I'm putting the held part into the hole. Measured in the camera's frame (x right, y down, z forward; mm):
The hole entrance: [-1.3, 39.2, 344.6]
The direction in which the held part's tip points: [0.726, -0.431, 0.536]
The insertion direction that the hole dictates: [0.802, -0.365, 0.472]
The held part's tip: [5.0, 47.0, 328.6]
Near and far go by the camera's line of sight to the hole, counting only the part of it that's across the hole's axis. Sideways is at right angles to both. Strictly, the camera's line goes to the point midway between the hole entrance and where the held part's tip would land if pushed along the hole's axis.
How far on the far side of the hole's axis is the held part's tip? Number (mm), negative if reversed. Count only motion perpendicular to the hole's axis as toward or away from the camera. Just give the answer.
-13.9
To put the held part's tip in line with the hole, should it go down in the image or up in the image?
Up
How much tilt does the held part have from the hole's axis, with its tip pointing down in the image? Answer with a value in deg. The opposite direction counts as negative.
-6
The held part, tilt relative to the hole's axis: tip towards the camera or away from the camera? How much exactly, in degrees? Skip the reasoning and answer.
4 deg away
